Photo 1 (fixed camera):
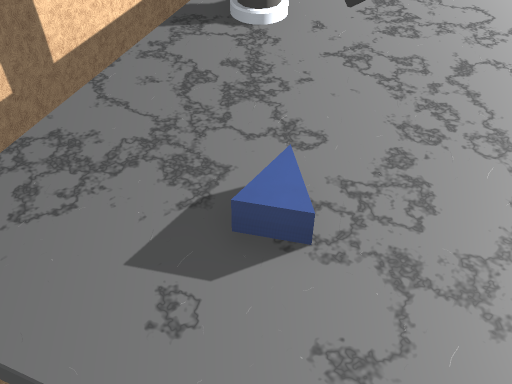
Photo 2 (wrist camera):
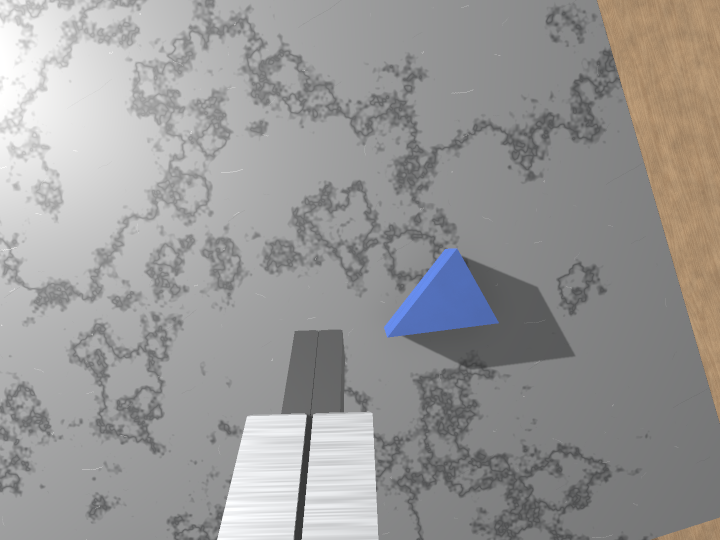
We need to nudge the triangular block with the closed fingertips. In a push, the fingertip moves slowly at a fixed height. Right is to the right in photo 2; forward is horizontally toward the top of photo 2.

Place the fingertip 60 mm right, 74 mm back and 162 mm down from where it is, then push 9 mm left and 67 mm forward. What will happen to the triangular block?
It slides, and turns clockwise by about 35° (seen from above).
